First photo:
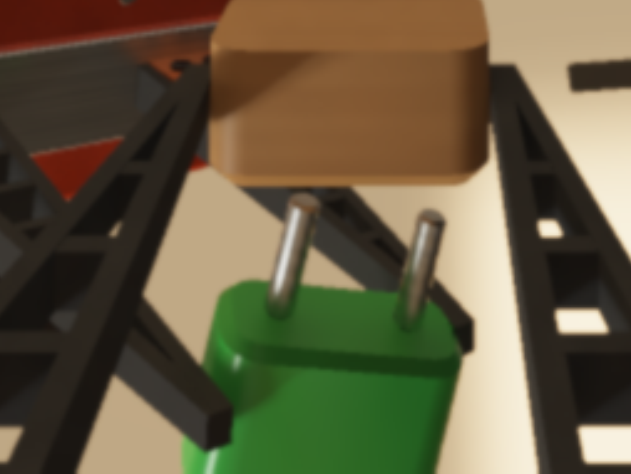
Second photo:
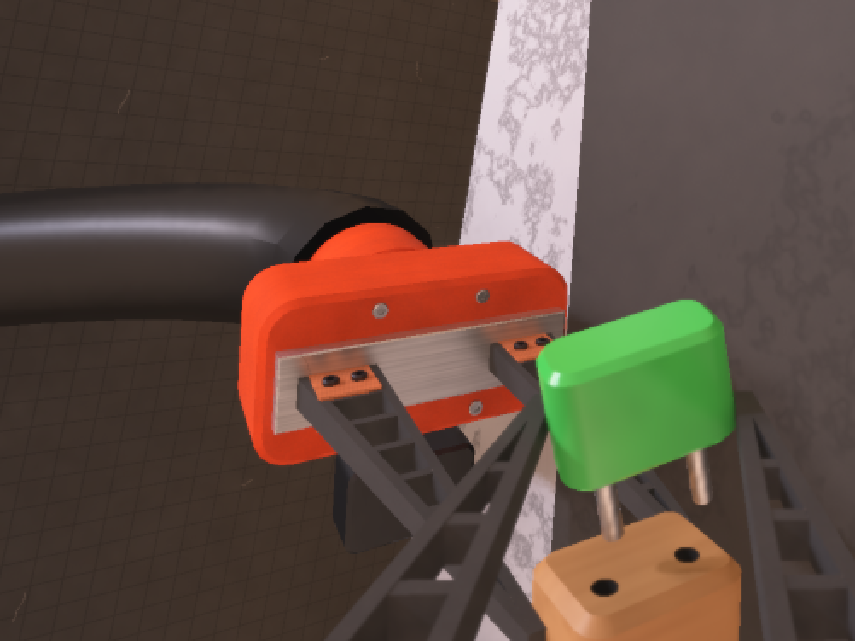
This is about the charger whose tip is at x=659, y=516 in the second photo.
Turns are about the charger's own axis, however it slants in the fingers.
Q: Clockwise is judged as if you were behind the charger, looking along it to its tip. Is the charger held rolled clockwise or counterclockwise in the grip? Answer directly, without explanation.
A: Counterclockwise

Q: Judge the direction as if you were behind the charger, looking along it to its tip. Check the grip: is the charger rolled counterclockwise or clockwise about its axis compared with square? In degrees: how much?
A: Counterclockwise, 21 degrees

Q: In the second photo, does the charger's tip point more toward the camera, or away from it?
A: Away

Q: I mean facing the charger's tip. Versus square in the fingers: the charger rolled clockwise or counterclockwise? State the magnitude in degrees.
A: Clockwise, 21 degrees

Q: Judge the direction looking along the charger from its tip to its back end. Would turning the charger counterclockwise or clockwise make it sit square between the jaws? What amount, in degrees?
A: Counterclockwise, 21 degrees
